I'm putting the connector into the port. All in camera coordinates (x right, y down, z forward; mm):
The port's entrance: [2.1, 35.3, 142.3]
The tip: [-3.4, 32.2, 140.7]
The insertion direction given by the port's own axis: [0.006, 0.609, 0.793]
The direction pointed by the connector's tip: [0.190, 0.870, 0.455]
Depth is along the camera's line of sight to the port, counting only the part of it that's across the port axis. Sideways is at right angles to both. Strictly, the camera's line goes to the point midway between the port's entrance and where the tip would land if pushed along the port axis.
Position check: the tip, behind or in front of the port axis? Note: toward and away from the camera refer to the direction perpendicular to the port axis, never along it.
Behind

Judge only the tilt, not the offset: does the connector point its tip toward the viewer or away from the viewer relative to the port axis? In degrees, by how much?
25 degrees toward

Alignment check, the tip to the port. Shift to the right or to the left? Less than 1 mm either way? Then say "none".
Right

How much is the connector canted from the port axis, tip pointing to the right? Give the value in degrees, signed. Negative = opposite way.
10
